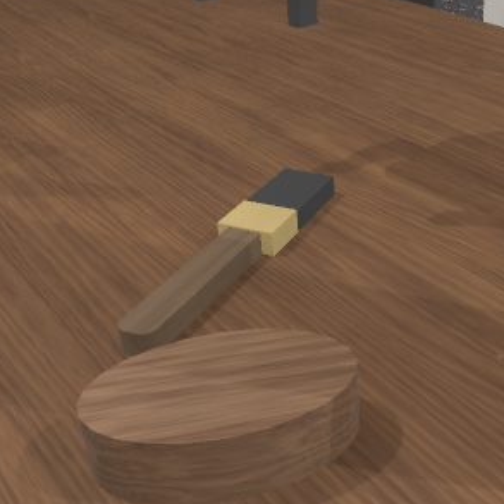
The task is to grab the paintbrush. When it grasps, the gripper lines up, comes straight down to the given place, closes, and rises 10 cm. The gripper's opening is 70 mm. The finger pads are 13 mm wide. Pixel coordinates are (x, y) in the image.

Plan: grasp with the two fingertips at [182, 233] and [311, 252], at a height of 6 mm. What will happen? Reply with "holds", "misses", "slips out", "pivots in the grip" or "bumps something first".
holds
